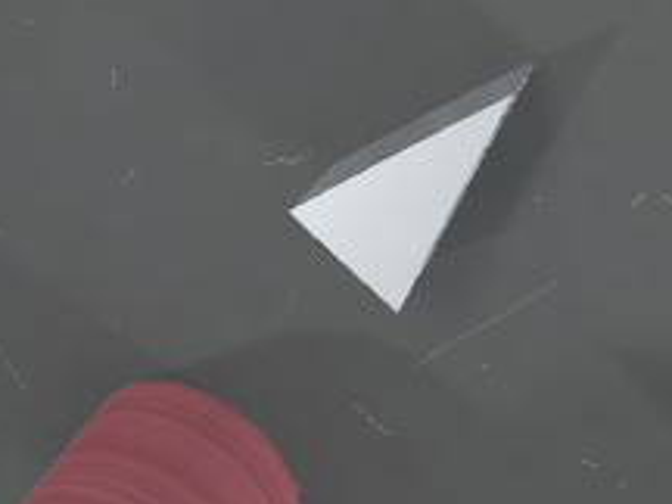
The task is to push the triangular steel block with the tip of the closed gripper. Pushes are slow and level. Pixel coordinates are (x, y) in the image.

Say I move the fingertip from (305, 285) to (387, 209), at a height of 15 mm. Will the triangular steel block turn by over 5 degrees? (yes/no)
no
